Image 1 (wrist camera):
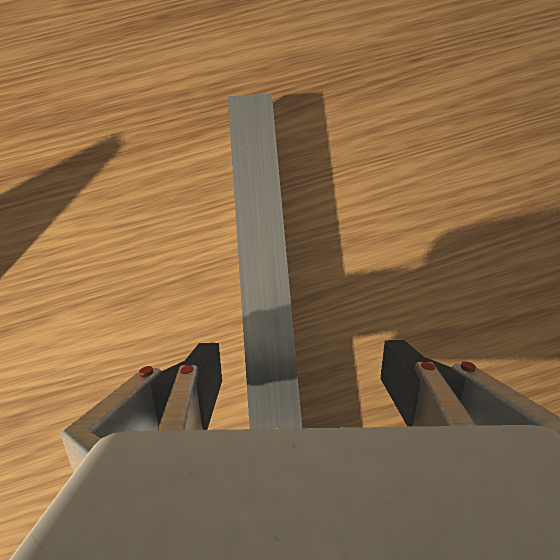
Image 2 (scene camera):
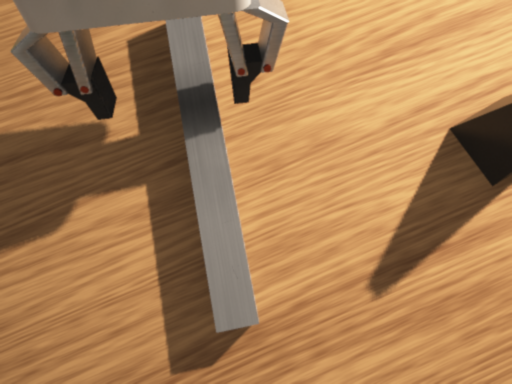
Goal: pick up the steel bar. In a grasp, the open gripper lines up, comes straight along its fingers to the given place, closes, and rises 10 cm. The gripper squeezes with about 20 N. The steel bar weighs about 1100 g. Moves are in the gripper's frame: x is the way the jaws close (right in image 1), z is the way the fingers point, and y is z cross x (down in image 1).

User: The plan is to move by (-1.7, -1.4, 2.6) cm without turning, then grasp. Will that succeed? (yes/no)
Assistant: yes

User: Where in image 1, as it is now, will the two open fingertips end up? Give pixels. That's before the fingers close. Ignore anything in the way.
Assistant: (197, 312) and (335, 310)

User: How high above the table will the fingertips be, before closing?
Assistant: 1.0 cm

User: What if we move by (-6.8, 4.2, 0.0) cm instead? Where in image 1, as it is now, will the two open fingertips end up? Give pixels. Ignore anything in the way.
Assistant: (96, 434) and (243, 432)

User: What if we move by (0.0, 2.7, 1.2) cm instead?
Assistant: (229, 392) and (368, 390)

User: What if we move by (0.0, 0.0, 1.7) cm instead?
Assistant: (227, 343) and (369, 341)

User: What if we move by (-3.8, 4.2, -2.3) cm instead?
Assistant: (130, 477) and (305, 475)

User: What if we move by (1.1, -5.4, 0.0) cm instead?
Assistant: (237, 247) and (422, 244)

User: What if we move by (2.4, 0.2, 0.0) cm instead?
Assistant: (271, 364) and (431, 362)
